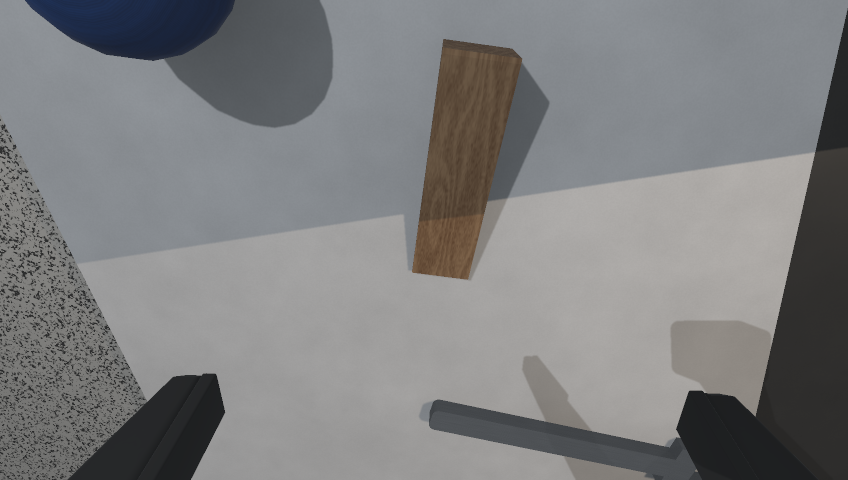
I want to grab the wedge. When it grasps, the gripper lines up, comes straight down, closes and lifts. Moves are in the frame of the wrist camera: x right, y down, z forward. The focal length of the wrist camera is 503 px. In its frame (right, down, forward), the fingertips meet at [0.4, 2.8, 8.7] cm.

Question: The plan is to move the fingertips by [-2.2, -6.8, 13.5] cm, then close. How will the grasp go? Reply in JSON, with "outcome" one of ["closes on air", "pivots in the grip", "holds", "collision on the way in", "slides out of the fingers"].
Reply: {"outcome": "collision on the way in"}

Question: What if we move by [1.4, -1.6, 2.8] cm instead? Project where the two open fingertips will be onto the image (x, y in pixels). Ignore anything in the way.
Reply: [330, 287] and [679, 297]

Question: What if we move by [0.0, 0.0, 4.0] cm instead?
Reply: [285, 344] and [598, 354]

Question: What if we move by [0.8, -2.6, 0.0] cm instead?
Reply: [265, 245] and [725, 258]

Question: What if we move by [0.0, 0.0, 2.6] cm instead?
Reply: [268, 357] and [621, 369]

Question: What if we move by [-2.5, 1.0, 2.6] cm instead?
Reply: [156, 402] and [507, 415]

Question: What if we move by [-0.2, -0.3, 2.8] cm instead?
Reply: [262, 344] and [608, 355]
